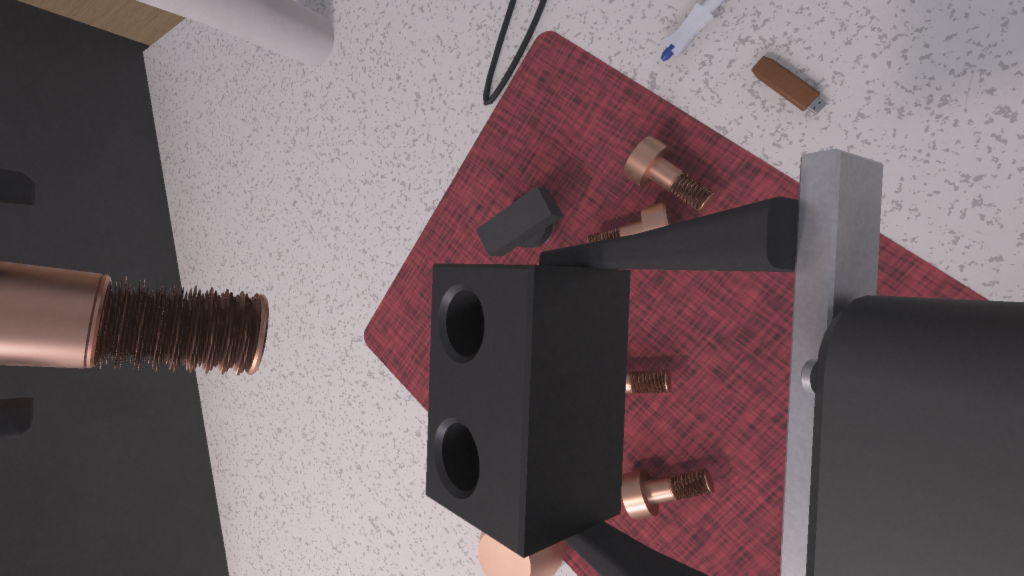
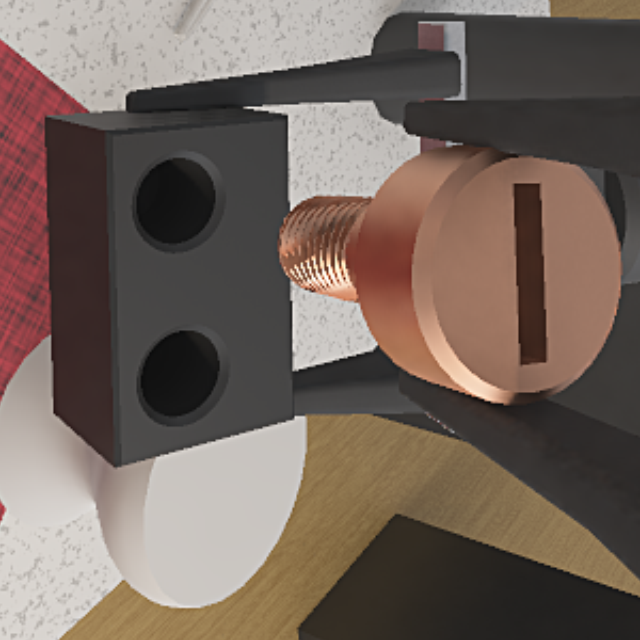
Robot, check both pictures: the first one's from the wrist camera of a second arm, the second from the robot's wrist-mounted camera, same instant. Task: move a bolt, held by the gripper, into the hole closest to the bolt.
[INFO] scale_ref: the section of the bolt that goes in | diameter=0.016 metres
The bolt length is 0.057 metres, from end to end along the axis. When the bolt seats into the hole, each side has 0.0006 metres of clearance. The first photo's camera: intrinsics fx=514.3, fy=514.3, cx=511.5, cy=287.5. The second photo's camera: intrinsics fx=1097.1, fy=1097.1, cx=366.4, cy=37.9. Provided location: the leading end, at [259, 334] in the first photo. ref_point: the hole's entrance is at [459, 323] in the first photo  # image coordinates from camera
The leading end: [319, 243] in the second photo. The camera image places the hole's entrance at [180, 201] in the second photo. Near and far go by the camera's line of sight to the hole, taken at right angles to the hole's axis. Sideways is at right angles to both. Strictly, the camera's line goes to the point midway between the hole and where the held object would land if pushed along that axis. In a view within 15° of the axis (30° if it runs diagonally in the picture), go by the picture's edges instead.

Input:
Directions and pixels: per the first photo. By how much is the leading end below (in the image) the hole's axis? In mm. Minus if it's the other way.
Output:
+0.4
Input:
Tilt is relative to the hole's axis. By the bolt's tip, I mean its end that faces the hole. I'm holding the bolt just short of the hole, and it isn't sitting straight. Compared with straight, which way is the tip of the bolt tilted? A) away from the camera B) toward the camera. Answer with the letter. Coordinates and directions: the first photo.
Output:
B
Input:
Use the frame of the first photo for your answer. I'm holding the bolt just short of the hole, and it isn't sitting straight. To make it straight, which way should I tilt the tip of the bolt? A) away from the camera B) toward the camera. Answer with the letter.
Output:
A
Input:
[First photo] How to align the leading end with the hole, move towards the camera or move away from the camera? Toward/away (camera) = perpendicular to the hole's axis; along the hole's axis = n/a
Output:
away
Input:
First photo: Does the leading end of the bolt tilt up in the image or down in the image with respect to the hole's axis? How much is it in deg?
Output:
8.1 degrees down
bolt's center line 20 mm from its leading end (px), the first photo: [130, 323]
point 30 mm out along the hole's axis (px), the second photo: [253, 226]
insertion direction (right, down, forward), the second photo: [-0.57, -0.02, 0.82]
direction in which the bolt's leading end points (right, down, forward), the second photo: [-0.47, 0.10, 0.88]
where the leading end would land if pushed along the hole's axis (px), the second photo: [189, 201]
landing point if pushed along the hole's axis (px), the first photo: [464, 324]
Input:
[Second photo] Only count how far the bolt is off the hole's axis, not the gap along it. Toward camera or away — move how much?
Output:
2.0 mm toward the camera.
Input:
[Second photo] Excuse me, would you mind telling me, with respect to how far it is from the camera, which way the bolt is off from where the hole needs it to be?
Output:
Too far from the camera
